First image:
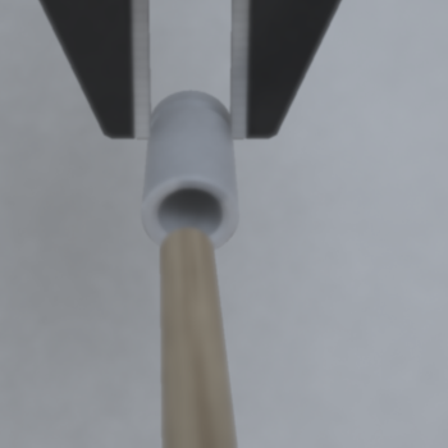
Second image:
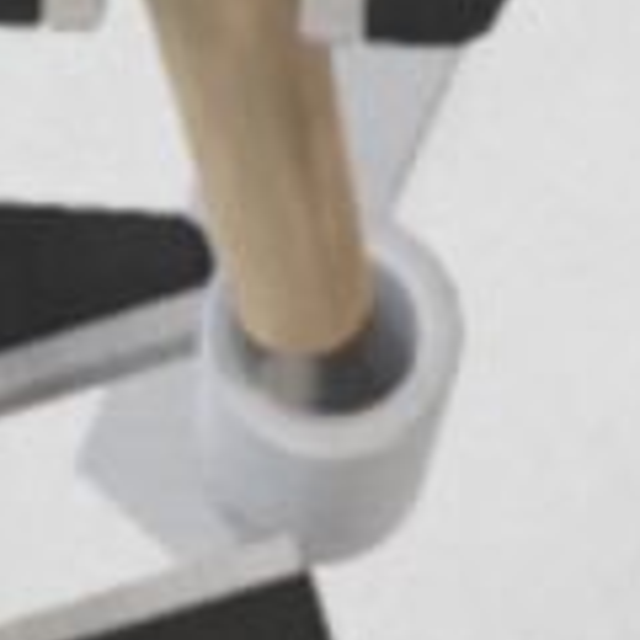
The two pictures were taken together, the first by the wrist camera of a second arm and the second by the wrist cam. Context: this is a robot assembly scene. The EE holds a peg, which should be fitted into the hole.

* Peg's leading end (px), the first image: (186, 250)
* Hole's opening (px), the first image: (190, 218)
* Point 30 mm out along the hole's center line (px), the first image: (189, 413)
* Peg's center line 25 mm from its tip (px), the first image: (197, 410)
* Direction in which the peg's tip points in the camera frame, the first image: [-0.04, -0.39, 0.92]
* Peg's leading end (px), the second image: (302, 289)
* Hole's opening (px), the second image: (333, 327)
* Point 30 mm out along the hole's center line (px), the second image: (371, 103)
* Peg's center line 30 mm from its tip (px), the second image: (242, 36)
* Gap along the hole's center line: 8.8 mm
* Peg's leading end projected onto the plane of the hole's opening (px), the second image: (294, 346)
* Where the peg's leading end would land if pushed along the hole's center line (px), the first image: (187, 205)

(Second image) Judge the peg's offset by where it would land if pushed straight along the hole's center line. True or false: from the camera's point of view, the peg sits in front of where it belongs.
True

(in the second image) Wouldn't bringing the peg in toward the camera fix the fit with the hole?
No

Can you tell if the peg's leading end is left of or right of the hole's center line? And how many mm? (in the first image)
Left, 0.4 mm
